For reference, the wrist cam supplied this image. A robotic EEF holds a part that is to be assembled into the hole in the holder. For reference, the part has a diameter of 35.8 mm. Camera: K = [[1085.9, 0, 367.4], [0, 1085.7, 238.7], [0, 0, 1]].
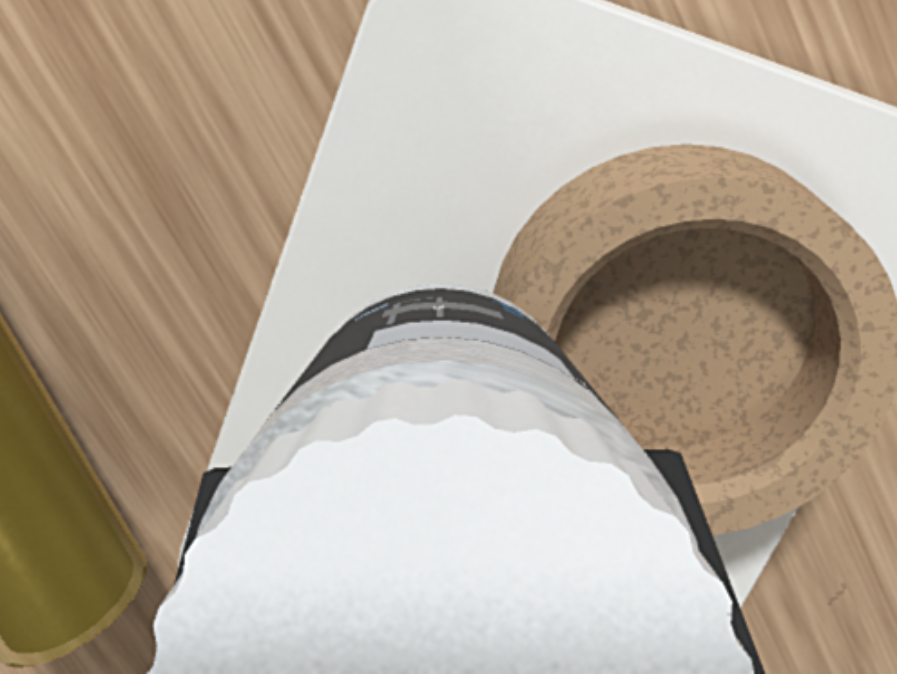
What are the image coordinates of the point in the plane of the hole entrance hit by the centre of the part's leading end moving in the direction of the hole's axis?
[438, 394]

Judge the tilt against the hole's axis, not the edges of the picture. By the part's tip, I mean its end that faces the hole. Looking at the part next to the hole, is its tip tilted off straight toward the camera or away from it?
Its tip is tilted off away from the camera.

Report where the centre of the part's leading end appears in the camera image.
[440, 417]

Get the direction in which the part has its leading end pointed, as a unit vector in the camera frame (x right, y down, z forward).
[0.06, -0.04, 1.00]

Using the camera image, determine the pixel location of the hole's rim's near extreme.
[665, 239]

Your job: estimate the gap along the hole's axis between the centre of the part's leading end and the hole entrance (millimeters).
6.2 mm

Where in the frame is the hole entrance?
[698, 368]

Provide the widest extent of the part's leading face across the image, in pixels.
242 px

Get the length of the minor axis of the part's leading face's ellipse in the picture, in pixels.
236 px

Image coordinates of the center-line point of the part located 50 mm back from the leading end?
[441, 534]
